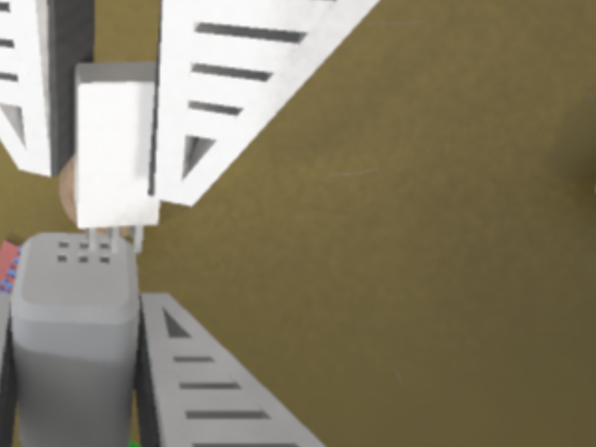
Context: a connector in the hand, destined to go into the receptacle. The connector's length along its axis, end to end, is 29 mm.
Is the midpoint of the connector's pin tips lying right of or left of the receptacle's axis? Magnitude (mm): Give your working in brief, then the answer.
Leading end at [113, 243], receptacle at [84, 251]
Gap along the axis ≈ 5.3 mm
Pushed straight in, it lands at [112, 270]
Its miss has a component of 28.5 px right
Scale that way ≈ 6.1 px/mm
Offset = 28.5 / 6.1 = 4.7 mm
So: Right, 4.7 mm

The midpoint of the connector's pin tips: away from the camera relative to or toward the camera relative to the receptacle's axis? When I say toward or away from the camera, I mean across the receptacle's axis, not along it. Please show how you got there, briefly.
Leading end at [113, 243], receptacle at [84, 251]
Gap along the axis ≈ 5.3 mm
Pushed straight in, it lands at [112, 270]
Its miss has a component of 17.7 px toward the camera
Scale that way ≈ 4.1 px/mm
Offset = 17.7 / 4.1 = 4.3 mm
So: Toward

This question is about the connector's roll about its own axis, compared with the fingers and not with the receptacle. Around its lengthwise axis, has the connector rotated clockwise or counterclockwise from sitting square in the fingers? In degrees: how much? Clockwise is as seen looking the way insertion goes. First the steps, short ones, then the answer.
Across its leading end, its midline runs from [87, 244] to [138, 242]
Square in the fingers, that would run from [88, 237] to [138, 249]
So it's rolled about 26° counterclockwise
So: Counterclockwise, 26°

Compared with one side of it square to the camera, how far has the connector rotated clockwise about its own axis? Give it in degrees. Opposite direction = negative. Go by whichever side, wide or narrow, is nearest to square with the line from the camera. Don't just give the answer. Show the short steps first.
Across its leading end, its midline runs from [87, 244] to [138, 242]
Square to the camera, that would run from [87, 242] to [138, 245]
So it's rolled about 9° counterclockwise
So: -9
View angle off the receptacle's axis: 50°
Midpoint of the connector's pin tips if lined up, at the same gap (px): [84, 225]
